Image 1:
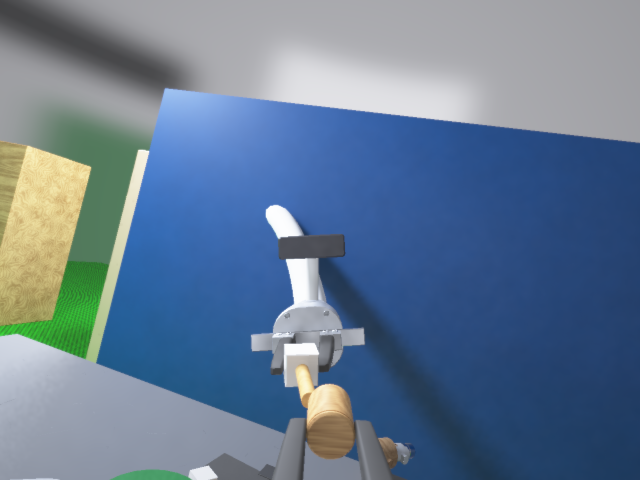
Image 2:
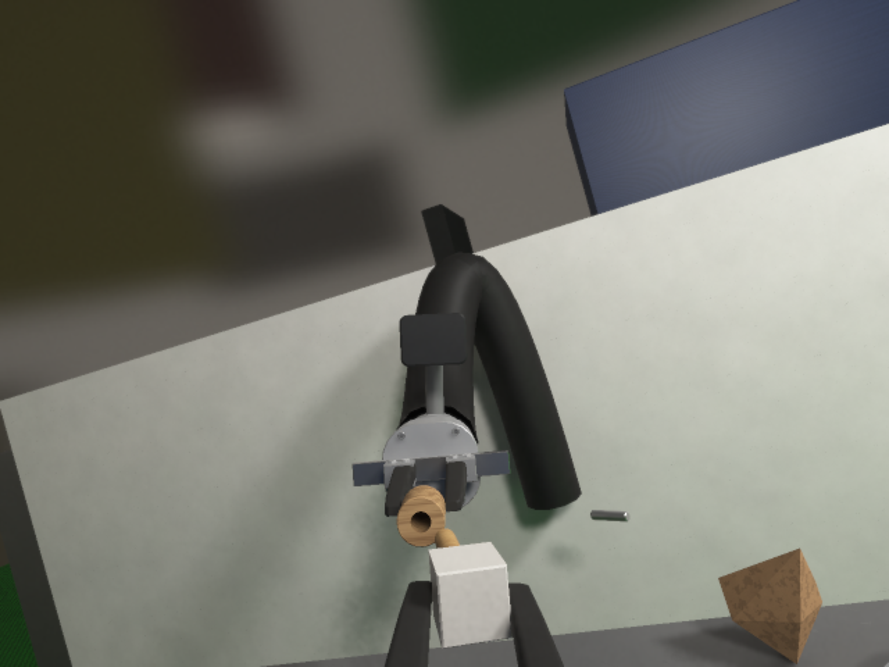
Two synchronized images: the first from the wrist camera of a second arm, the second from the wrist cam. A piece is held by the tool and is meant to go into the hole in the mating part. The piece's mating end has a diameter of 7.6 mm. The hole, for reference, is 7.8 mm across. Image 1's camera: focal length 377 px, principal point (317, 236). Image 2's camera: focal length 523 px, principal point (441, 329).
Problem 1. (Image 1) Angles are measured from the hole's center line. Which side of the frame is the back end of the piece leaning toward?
Left
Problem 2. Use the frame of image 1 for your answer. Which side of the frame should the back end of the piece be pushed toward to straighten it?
Right
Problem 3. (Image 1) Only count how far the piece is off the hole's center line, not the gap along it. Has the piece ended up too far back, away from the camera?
Yes
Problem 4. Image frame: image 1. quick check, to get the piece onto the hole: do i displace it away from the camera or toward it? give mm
toward the camera, 3.8 mm
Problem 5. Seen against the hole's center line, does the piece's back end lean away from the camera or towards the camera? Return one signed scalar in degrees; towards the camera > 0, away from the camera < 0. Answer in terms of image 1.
-2
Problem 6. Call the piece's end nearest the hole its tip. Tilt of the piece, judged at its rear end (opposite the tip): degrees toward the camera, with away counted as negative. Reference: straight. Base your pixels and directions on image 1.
-2°
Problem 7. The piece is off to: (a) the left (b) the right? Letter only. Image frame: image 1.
a
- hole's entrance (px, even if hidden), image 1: (329, 404)
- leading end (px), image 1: (309, 400)
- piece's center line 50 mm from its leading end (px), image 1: (299, 361)
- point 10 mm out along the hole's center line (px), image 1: (328, 393)
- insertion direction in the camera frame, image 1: [-0.01, 0.06, -1.00]
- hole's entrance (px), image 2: (420, 522)
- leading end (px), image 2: (444, 539)
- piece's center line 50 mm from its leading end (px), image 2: (471, 598)
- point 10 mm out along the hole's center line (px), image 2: (419, 529)
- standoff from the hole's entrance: 10.7 mm
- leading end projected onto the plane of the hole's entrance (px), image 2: (445, 531)
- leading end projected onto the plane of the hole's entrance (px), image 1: (308, 412)
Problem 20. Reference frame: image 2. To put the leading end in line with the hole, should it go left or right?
left
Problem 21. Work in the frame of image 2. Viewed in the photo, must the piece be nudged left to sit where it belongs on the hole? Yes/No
Yes
